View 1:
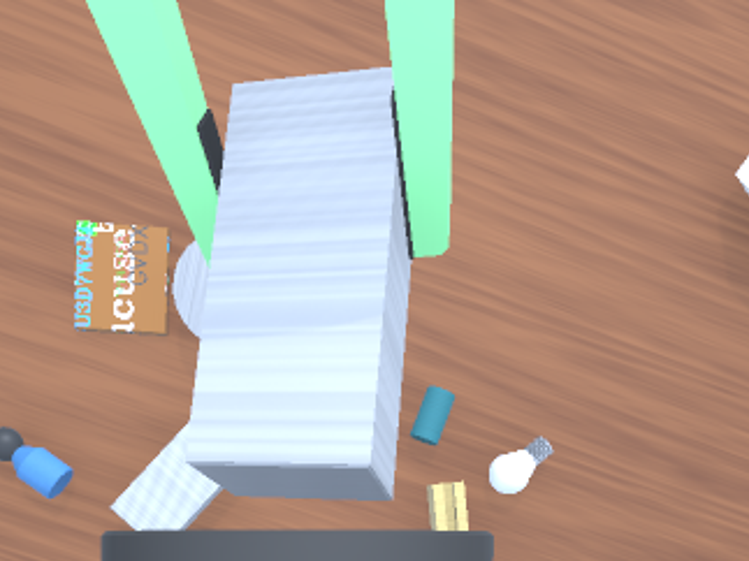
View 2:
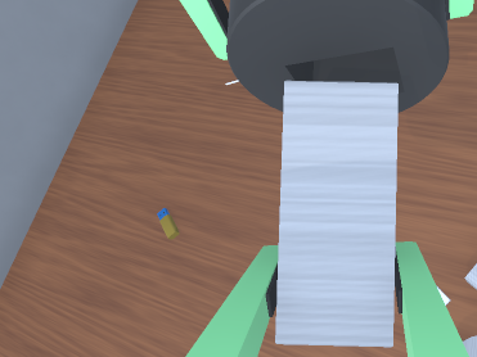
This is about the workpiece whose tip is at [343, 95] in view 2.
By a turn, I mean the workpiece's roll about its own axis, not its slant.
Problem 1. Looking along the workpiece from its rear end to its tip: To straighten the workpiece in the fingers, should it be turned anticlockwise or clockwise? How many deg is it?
0°
